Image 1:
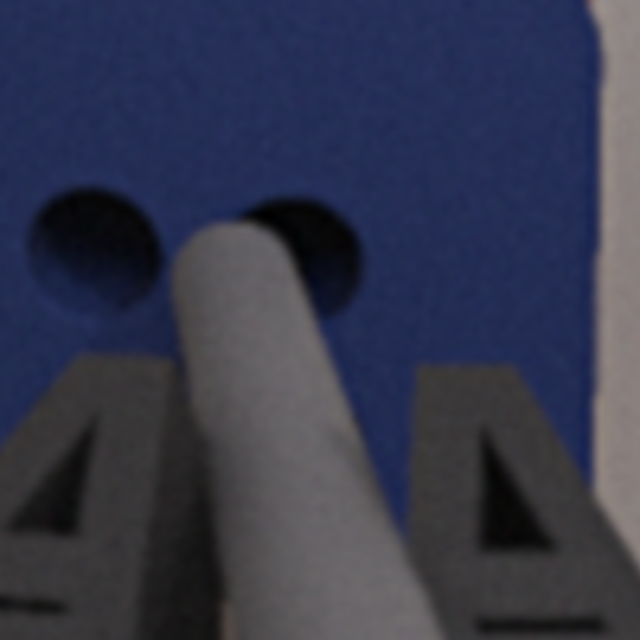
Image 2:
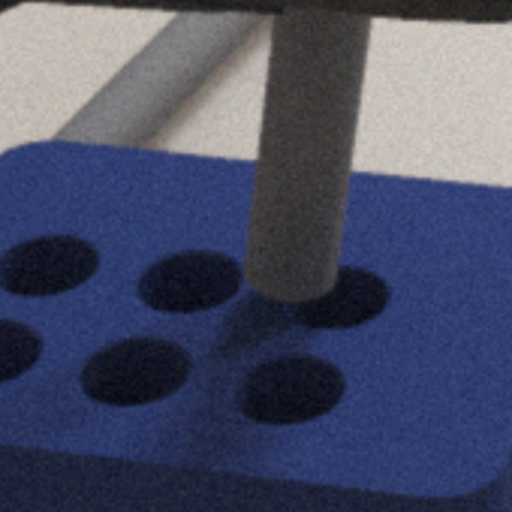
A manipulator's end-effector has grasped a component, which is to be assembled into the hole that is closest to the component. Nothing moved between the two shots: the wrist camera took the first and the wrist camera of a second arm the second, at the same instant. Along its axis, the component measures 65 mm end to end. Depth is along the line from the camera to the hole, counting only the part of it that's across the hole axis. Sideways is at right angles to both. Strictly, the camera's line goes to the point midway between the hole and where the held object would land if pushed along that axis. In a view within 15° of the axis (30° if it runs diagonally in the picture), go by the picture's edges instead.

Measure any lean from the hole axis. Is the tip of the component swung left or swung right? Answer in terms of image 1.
It's swung left.
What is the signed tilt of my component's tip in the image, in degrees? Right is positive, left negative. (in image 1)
-10°
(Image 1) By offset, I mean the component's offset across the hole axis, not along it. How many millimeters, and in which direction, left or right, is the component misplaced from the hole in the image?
3.0 mm, left
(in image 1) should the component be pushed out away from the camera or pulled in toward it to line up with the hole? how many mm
pulled in toward the camera, 1.6 mm
